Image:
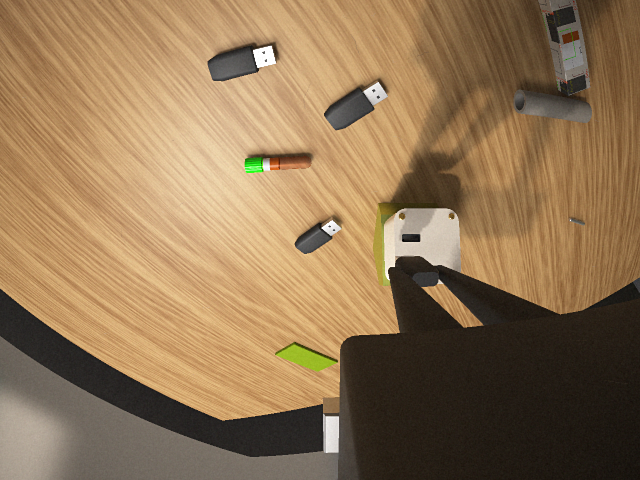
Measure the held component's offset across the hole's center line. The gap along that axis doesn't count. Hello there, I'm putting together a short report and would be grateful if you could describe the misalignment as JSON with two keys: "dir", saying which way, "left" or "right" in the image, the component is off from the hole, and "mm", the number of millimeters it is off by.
{"dir": "left", "mm": 7.9}
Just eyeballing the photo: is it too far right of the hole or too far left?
It's too far left.
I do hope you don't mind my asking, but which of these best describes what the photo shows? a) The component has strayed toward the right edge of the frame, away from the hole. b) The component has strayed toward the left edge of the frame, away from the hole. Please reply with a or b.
b
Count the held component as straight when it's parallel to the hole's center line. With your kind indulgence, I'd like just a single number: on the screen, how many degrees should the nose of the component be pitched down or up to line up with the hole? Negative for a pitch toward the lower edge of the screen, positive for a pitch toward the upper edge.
-15.6°
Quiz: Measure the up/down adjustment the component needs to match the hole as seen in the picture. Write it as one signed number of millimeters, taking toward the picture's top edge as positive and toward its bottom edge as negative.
+14.0 mm
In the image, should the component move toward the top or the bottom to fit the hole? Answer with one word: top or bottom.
top
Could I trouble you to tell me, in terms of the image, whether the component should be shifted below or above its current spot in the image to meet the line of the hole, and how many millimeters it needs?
Above, 14.0 mm
